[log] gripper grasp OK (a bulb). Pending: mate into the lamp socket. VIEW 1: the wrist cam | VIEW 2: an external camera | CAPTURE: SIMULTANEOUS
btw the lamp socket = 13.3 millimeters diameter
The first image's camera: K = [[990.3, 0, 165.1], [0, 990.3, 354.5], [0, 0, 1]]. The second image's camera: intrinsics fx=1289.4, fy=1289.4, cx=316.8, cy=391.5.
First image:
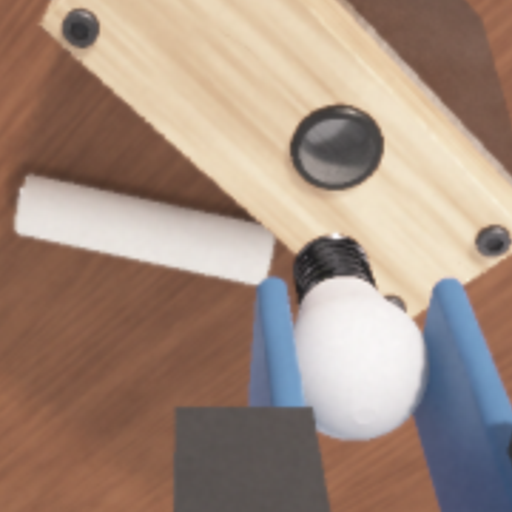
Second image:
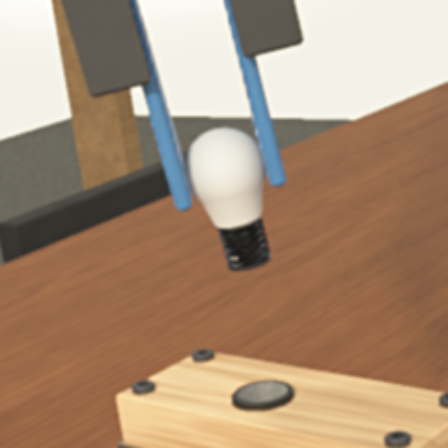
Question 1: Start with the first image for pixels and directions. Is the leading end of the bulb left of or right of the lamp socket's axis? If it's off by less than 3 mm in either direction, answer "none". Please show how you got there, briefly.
Leading end at [330, 264], lamp socket at [336, 152]
Gap along the axis ≈ 35.2 mm
Pushed straight in, it lands at [330, 151]
Its miss has a component of 6.6 px left
Scale that way ≈ 5.59 px/mm
Offset = 6.6 / 5.59 = 1.2 mm
So: none

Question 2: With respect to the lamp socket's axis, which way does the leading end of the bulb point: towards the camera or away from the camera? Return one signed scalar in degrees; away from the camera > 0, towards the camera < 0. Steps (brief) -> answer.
Leading end at [330, 264]
30 mm back along its center line: [359, 392]
If it were straight, that would be at [329, 397]
The difference has a component of 3.7 px towards the camera
At about 5.55 px/mm, that's 3.7 / 5.55 = 0.7 mm
Its tail end leans asin(0.7 / 30) = 1° that way, so its leading end points away from the camera
So: 1

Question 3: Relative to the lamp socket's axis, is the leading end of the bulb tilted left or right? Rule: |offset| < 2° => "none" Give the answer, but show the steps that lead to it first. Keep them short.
Leading end at [330, 264]
30 mm back along its center line: [359, 392]
If it were straight, that would be at [329, 397]
The difference has a component of 29.6 px right
At about 7.71 px/mm, that's 29.6 / 7.71 = 3.8 mm
Its tail end leans asin(3.8 / 30) = 7° that way, so its leading end points left
So: Left

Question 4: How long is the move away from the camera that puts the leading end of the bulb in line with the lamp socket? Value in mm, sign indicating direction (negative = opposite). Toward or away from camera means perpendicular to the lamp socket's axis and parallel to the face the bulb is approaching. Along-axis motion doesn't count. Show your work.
The first image: leading end at [330, 264], lamp socket at [336, 152]
The second image: leading end at [250, 263], lamp socket at [262, 391]
Let g be the gap along the axis, d the offset away from the first image's camera, and s the offset to the right in the first image
s ≈ -1.2 mm
In the first image it looks 17.0 mm out along the axis: 0.49 g + 0.87 d + 0.01 s = 17.0
In the second image it looks 32.5 mm out along the axis: 0.93 g + 0.38 d - 0.05 s = 32.5
Solving: g = 34.9 mm, d = -0.1 mm
So: 0.1
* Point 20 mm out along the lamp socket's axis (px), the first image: [337, 212]
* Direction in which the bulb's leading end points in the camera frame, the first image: [0.00, -0.63, 0.78]
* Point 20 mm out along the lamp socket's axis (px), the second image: [252, 320]
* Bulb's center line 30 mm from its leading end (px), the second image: [219, 148]
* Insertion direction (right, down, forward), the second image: [0.11, 0.92, 0.38]
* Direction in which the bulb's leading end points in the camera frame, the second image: [0.22, 0.88, 0.42]
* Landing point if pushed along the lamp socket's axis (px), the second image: [267, 391]
